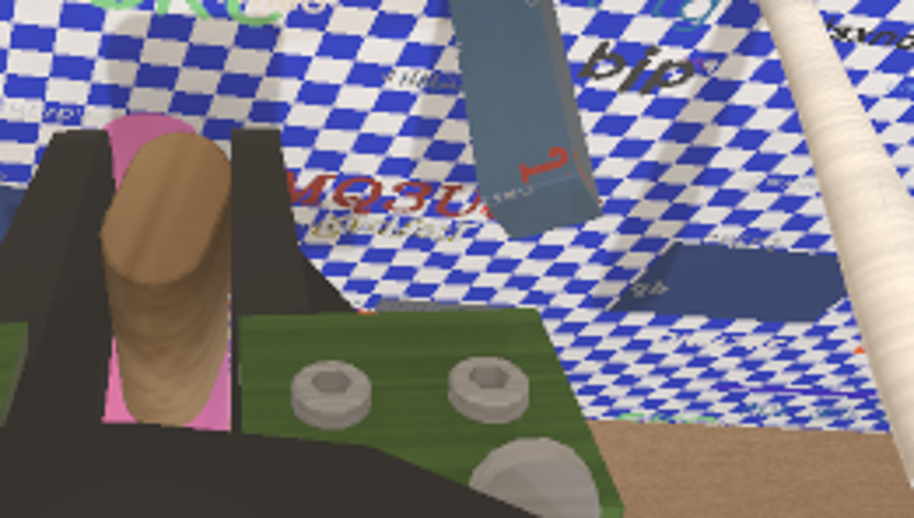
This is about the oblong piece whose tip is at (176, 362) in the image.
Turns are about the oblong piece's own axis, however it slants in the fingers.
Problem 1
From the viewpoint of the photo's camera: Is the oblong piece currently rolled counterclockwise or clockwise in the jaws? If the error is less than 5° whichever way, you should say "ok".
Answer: clockwise
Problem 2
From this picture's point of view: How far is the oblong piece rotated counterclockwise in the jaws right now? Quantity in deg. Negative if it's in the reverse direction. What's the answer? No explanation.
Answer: -20
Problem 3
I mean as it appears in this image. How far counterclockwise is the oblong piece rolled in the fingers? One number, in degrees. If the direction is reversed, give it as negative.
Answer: -20
